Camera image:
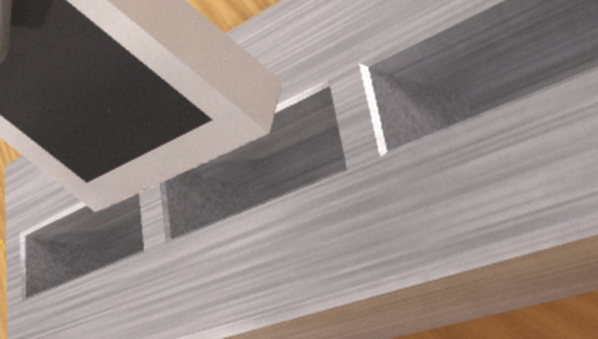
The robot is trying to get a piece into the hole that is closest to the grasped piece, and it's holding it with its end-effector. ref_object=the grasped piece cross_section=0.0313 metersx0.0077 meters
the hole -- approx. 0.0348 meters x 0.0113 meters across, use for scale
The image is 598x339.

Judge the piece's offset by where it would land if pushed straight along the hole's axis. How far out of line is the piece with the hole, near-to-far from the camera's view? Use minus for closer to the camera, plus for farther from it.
-14 mm

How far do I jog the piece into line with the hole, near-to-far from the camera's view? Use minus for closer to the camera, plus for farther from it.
+14 mm

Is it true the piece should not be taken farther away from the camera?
No

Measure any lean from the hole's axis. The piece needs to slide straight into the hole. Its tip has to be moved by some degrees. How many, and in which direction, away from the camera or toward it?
12 degrees, away from the camera.

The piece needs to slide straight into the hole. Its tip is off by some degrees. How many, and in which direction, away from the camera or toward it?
12 degrees, toward the camera.

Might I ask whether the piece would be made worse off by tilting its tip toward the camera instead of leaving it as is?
Yes

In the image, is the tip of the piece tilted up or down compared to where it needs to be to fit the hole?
down

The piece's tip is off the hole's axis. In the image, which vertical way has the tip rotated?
Down
